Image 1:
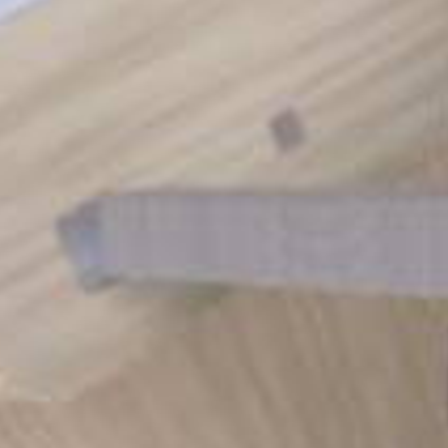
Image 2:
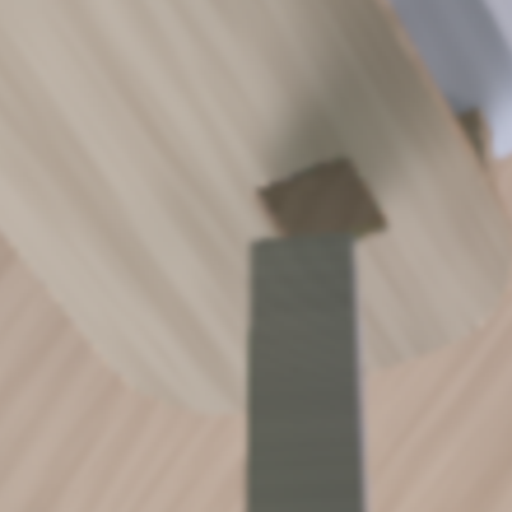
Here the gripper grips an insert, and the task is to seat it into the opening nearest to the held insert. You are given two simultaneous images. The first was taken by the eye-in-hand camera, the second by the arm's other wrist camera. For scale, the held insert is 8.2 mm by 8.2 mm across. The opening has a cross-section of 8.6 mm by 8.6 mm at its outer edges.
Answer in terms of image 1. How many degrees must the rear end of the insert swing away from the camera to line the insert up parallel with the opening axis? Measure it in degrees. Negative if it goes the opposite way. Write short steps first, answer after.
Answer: Tip at (134, 230)
30 mm back along its center line: (317, 235)
If it were straight, that would be at (310, 232)
The difference has a component of 7.6 px further from the camera
At about 9.05 px/mm, that's 7.6 / 9.05 = 0.8 mm
Its rear end leans asin(0.8 / 30) = 2° that way, so its tip points nearer to the camera
So: -2
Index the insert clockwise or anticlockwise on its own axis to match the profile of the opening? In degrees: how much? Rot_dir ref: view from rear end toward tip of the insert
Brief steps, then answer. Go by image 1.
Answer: Across its tip, its midline runs from (131, 189) to (137, 270)
Matched to the opening, that would run from (119, 193) to (150, 266)
So it's rolled about 22° clockwise
So: Anticlockwise, 22°
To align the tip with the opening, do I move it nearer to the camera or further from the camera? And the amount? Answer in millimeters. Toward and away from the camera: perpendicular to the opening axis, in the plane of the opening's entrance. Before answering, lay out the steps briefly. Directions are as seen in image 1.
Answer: Image 1: tip at (134, 230), opening at (103, 241)
Image 2: tip at (305, 275), opening at (320, 210)
Let g be the gap along the axis, d the offset away from image 1's camera, and s the offset downward in image 1
s ≈ -1.2 mm
In image 1 it looks 3.2 mm out along the axis: 0.5 g + 0.86 d + 0.01 s = 3.2
In image 2 it looks 5.1 mm out along the axis: 0.65 g - 0.76 d + 0.03 s = 5.1
Solving: g = 7.3 mm, d = -0.5 mm
So: Further, 0.5 mm
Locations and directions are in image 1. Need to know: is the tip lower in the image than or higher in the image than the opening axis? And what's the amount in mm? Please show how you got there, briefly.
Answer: Tip at (134, 230), opening at (103, 241)
Gap along the axis ≈ 7.3 mm
Pushed straight in, it lands at (98, 229)
Its miss has a component of 11.5 px toward the top of the picture
Scale that way ≈ 9.6 px/mm
Offset = 11.5 / 9.6 = 1.2 mm
So: Higher, 1.2 mm
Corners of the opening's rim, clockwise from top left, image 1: (54, 223), (118, 185), (149, 258), (87, 297)
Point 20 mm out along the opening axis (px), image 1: (207, 243)
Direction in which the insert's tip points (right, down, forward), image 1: [-0.59, -0.06, 0.80]
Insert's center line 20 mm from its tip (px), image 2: (308, 457)
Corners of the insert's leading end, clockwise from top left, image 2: (248, 239), (354, 231), (361, 310), (259, 318)
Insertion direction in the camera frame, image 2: [0.03, -0.67, 0.74]
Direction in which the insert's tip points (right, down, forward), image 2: [0.02, -0.65, 0.76]
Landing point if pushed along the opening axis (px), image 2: (305, 215)
